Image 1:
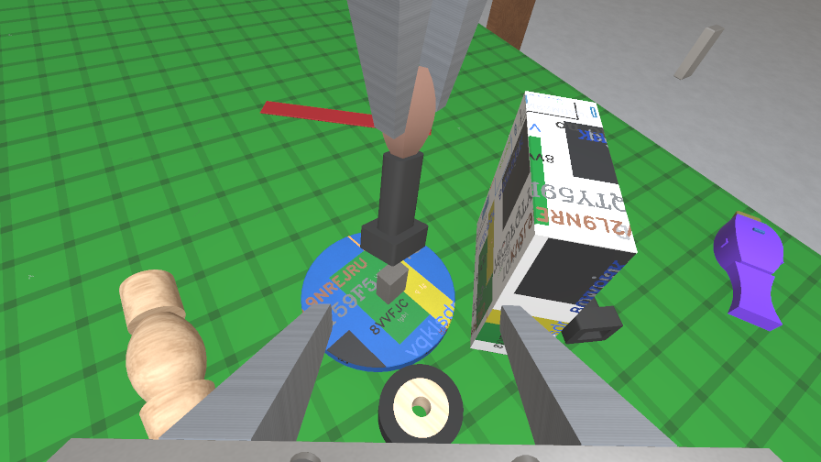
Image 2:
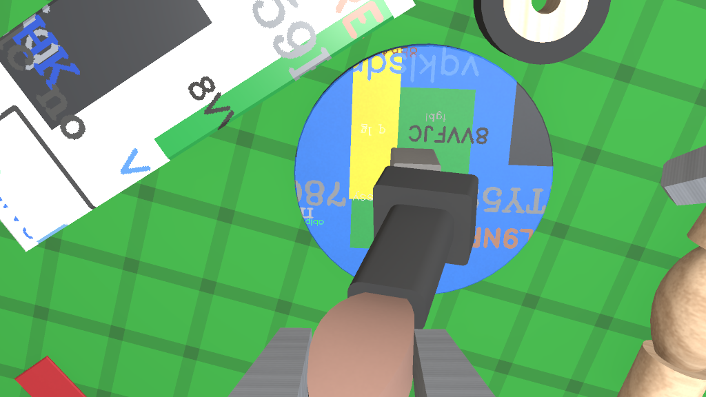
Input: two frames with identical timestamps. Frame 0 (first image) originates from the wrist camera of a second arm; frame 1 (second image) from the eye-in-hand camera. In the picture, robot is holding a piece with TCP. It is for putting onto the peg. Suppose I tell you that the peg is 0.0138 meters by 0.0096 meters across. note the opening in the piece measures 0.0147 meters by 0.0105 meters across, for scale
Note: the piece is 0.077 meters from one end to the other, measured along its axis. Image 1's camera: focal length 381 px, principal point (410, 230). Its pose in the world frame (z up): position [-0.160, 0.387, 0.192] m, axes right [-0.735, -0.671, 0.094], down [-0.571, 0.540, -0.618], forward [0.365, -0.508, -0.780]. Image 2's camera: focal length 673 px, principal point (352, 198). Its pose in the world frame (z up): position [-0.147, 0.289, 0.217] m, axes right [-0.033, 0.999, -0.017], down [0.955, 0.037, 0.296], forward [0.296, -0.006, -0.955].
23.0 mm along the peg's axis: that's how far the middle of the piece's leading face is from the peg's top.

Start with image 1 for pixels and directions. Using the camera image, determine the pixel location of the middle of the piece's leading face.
(393, 246)

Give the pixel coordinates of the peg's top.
(393, 271)

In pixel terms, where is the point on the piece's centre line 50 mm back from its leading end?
(405, 140)

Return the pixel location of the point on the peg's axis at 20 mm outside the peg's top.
(395, 248)

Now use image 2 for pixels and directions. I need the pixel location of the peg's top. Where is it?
(416, 180)

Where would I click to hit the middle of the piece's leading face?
(429, 204)

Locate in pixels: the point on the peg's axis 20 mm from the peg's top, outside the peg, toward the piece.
(422, 200)

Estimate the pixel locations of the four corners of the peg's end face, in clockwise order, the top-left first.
(393, 163), (441, 164), (438, 196), (391, 194)

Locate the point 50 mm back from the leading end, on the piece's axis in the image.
(378, 324)

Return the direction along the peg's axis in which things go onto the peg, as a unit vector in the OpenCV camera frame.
[0.02, -0.30, 0.96]

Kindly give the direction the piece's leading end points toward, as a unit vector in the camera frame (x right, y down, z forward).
[0.30, -0.47, 0.83]

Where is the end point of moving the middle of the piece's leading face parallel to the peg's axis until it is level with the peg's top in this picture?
(422, 180)

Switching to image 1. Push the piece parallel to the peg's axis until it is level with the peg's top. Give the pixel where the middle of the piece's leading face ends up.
(390, 273)

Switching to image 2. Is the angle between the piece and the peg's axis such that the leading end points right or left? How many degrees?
right, 19°

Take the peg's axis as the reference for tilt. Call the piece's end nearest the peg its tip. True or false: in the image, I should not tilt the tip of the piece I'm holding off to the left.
False

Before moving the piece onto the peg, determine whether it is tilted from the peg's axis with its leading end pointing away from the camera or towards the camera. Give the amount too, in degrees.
towards, 7°

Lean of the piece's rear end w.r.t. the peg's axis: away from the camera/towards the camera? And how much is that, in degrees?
away, 7°

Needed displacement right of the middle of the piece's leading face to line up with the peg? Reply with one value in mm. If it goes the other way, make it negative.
-1.7

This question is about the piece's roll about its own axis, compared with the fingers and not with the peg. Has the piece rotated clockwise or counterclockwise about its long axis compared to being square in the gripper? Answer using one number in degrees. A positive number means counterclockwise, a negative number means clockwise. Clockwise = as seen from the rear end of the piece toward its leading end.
2

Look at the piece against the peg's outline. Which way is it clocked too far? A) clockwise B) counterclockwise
B

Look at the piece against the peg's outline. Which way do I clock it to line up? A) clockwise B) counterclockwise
A
